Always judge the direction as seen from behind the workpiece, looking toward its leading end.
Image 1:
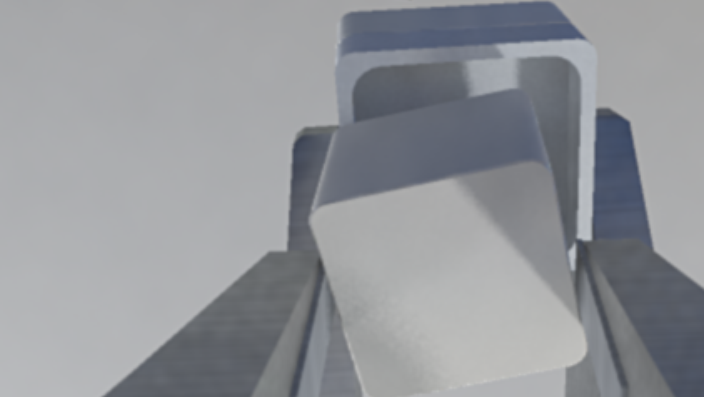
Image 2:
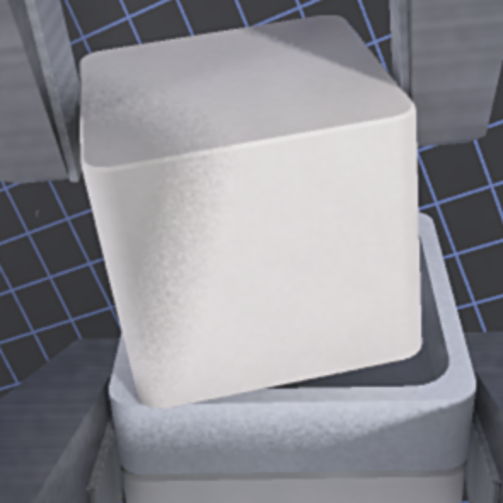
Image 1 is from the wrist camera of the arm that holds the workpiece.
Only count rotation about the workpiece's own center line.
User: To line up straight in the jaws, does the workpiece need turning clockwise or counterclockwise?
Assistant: clockwise
